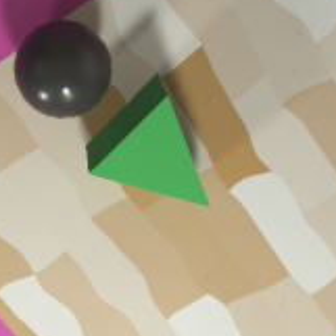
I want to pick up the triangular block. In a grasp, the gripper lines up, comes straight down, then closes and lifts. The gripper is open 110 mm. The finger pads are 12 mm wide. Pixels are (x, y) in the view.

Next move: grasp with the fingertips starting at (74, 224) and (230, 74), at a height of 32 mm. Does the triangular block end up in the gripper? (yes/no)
yes
